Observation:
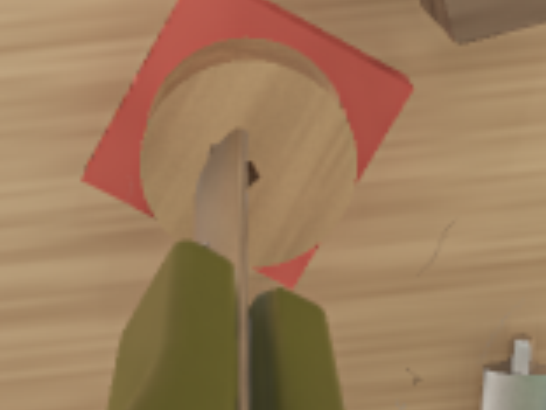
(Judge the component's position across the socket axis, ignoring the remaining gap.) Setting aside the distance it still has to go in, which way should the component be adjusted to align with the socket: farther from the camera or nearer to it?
Farther
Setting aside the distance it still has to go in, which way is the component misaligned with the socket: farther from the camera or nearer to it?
Nearer
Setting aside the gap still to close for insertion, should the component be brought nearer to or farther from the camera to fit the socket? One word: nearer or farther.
farther
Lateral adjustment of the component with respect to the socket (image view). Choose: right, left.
Right
